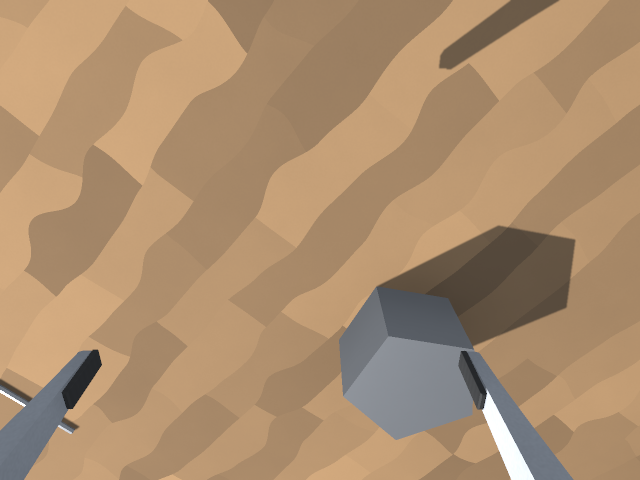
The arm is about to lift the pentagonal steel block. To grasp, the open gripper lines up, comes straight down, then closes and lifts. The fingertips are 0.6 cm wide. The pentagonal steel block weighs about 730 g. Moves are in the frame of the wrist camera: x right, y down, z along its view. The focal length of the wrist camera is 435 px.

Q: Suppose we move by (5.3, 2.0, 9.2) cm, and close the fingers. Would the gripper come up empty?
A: No.
